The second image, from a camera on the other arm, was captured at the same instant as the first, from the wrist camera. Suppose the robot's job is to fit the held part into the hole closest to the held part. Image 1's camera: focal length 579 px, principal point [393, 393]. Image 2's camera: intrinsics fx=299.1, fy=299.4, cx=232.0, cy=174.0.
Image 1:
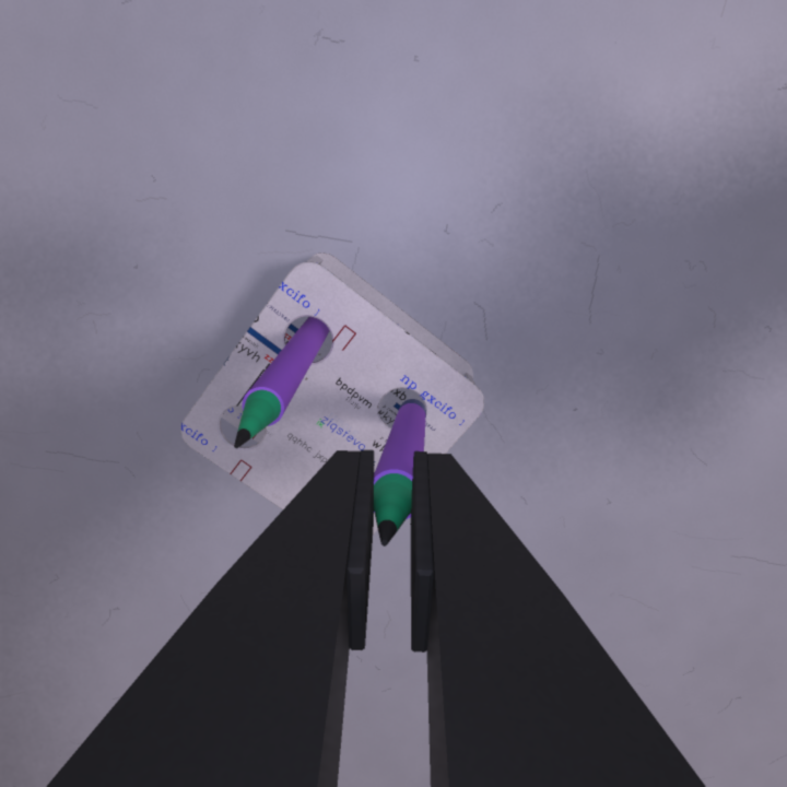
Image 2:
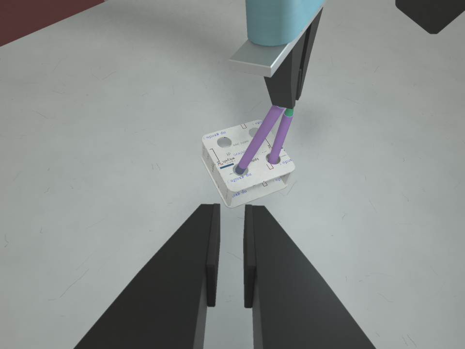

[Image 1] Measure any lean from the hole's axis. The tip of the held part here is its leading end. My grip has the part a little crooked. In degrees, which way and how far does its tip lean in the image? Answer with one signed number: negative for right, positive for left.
-3°
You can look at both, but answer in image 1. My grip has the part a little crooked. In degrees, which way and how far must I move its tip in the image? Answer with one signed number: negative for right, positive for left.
3°
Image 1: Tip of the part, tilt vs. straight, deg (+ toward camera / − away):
-12°
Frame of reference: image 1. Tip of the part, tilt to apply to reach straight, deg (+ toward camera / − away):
12°
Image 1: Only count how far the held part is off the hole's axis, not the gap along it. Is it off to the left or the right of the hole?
right
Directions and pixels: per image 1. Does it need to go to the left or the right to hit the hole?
left
